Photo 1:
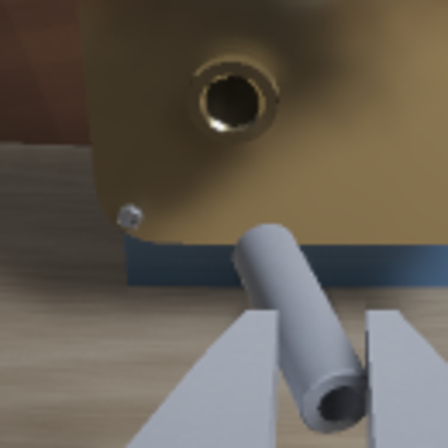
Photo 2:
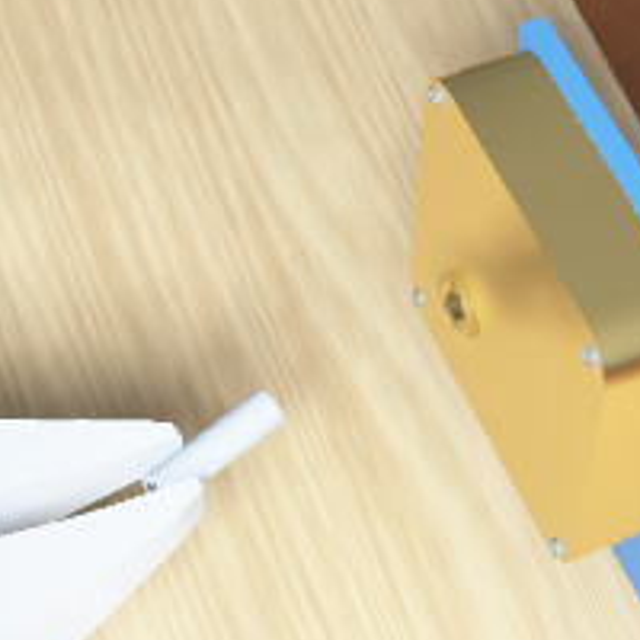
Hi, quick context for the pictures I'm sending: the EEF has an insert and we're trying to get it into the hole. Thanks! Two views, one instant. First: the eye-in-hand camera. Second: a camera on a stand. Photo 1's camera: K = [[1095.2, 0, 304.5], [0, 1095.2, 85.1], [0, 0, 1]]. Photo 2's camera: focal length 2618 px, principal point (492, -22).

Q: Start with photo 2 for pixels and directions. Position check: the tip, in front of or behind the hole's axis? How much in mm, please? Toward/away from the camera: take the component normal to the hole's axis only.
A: 4 mm in front
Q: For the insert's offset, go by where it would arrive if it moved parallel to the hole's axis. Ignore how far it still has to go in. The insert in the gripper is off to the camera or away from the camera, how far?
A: To the camera, 4 mm.
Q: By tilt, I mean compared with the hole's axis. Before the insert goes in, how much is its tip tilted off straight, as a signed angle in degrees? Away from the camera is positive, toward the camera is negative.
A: +9°
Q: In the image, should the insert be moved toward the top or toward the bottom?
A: Top
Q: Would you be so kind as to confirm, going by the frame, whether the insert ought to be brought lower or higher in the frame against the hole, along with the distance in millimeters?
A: Higher, 6 mm
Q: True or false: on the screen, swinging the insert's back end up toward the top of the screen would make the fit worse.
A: False
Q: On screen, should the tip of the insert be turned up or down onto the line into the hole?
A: down
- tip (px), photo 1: (264, 251)
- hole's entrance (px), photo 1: (232, 103)
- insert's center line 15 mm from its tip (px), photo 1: (300, 326)
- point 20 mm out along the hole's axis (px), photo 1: (221, 165)
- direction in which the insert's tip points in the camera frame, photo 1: [-0.30, -0.41, 0.86]
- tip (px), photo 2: (269, 407)
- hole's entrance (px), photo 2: (453, 307)
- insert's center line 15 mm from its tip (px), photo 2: (208, 453)
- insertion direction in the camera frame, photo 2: [0.90, -0.29, 0.34]
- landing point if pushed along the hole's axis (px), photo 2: (468, 333)
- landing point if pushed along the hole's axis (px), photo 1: (277, 100)
